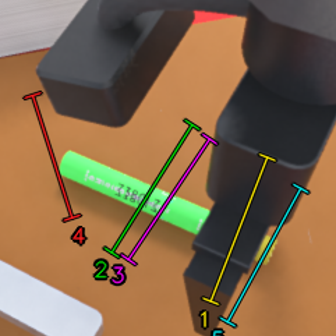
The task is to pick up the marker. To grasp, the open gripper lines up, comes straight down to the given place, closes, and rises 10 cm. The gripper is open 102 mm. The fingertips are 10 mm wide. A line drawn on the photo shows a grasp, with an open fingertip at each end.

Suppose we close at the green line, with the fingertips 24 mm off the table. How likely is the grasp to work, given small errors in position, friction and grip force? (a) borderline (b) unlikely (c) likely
b
